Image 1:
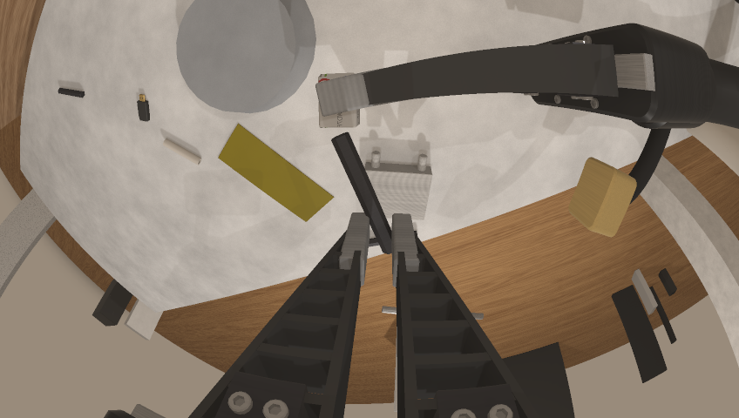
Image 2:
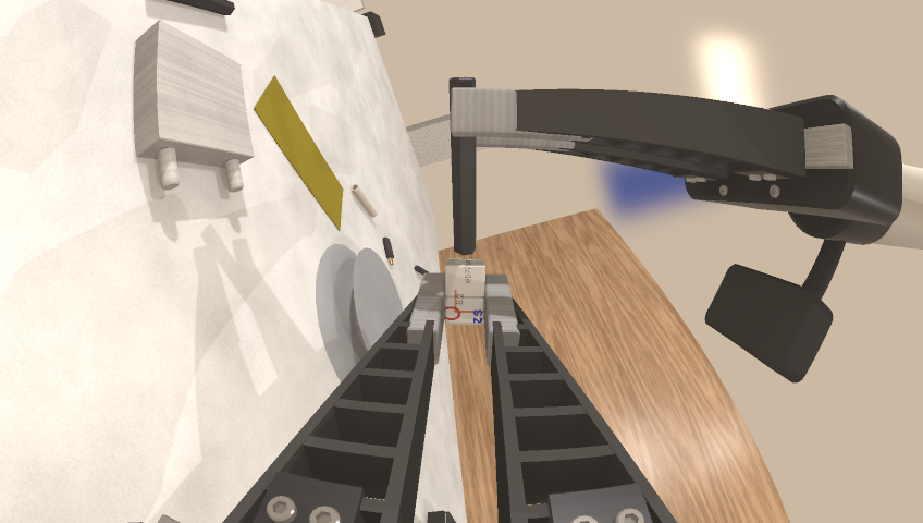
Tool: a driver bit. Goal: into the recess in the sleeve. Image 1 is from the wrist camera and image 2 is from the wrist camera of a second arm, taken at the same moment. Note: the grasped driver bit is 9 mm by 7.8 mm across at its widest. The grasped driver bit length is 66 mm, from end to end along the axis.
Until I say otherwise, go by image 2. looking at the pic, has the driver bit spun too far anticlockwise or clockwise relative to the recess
clockwise
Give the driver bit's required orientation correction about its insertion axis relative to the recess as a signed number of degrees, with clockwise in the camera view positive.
-13°
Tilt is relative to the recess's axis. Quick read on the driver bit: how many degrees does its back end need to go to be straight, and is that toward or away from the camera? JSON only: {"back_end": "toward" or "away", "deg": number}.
{"back_end": "away", "deg": 23}
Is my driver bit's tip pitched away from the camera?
Yes.
